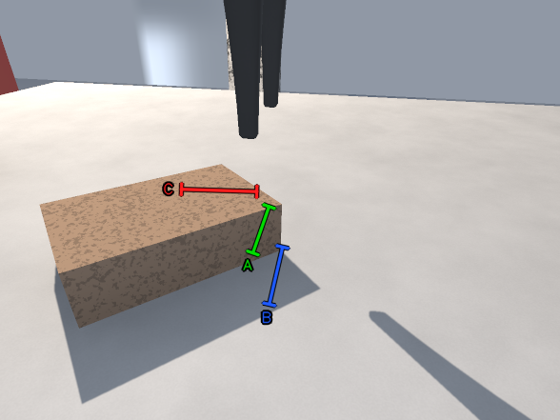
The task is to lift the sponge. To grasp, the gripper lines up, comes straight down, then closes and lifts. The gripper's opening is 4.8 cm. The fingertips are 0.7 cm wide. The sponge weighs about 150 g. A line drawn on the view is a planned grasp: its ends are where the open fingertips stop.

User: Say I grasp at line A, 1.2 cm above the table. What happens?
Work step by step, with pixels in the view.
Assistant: Open fingertips: (252, 252) and (269, 206)
Way in: clear.
The fingers overlap it by 1.6 cm from their tips.
They meet a corner or a slope.
That's too steep for friction to hold.
Answer: It slips out as the fingers close.
